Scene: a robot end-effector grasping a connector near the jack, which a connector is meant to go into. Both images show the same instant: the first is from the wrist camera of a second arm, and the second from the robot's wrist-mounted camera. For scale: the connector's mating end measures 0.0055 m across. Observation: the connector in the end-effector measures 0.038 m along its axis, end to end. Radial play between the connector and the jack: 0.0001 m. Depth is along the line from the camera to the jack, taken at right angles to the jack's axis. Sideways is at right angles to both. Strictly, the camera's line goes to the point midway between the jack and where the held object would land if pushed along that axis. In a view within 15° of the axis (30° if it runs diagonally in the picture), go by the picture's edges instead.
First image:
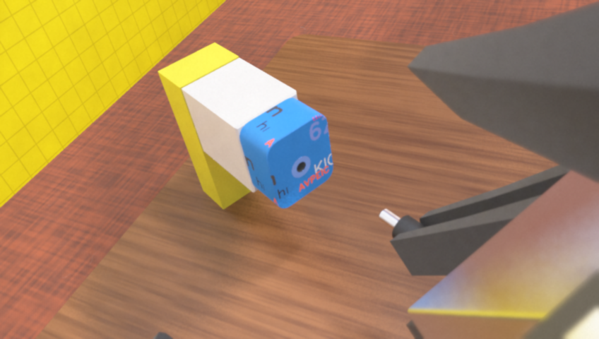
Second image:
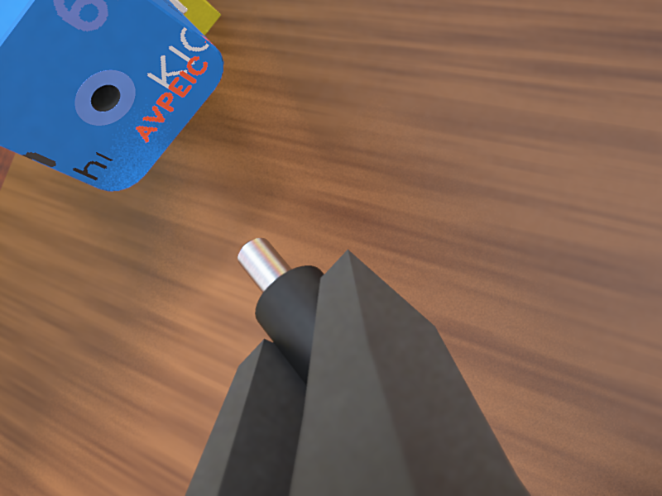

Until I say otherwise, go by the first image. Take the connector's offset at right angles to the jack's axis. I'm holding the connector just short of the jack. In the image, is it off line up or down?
up
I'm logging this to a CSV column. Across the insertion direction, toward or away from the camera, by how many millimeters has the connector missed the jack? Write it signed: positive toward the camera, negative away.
-1
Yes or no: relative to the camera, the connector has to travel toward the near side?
Yes
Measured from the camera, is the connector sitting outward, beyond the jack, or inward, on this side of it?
Outward
